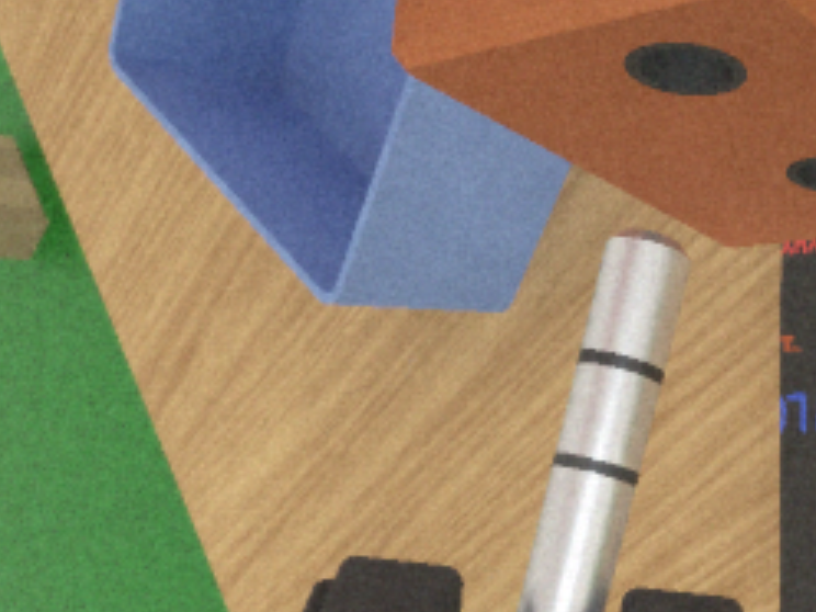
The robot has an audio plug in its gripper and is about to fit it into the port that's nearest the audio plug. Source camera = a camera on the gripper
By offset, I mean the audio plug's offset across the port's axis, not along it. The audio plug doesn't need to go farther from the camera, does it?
No, it doesn't.
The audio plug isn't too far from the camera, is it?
Yes, it is.
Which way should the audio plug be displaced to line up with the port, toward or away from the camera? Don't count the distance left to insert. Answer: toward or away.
toward
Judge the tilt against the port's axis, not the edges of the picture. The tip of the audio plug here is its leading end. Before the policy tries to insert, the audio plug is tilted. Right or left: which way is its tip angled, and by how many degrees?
Right, 8 degrees
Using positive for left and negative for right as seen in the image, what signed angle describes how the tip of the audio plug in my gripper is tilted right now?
-8°
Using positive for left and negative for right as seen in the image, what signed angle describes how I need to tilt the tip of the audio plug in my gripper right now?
8°
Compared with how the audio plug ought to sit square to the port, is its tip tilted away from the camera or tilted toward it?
Toward it
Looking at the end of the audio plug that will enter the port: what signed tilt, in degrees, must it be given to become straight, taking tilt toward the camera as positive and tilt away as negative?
-2°
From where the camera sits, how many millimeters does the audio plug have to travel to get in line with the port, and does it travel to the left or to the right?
1 mm, to the right
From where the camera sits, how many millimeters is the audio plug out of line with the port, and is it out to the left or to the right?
1 mm, to the left
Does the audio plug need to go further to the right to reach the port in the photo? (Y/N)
Y
